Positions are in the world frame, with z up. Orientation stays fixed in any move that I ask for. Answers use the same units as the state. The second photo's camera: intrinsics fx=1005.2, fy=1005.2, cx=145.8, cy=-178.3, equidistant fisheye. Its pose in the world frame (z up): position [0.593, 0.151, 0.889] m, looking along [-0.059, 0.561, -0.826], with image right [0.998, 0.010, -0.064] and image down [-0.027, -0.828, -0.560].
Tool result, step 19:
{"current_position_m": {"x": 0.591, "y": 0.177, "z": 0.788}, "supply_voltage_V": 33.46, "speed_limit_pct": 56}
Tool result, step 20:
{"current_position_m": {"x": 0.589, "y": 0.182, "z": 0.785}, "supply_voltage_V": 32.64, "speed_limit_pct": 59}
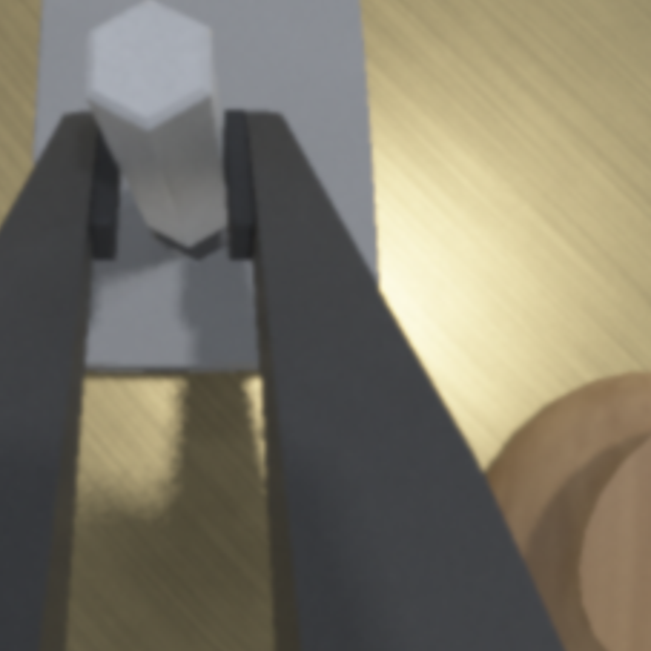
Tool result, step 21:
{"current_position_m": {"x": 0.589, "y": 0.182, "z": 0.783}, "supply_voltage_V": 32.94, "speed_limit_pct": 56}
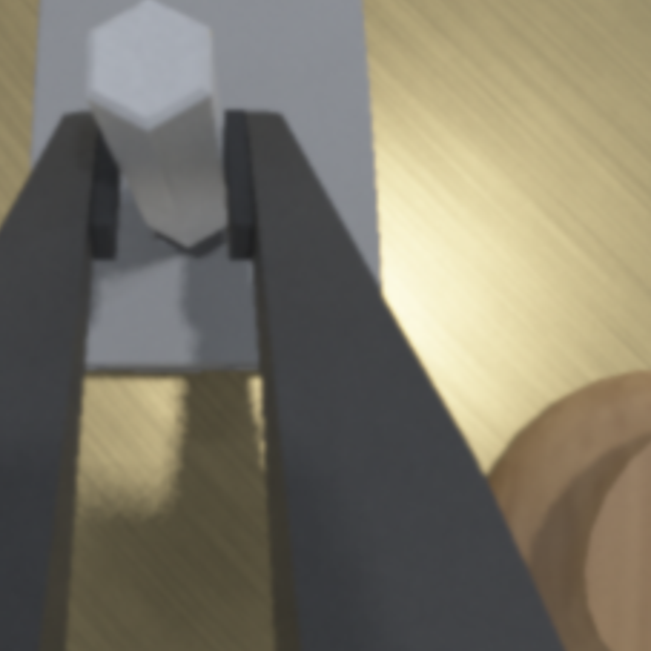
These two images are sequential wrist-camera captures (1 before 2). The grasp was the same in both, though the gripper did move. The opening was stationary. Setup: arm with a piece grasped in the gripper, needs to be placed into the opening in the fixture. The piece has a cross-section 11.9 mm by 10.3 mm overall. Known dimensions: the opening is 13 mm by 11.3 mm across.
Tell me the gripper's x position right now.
0.589

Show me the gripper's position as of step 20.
{"x": 0.589, "y": 0.182, "z": 0.785}
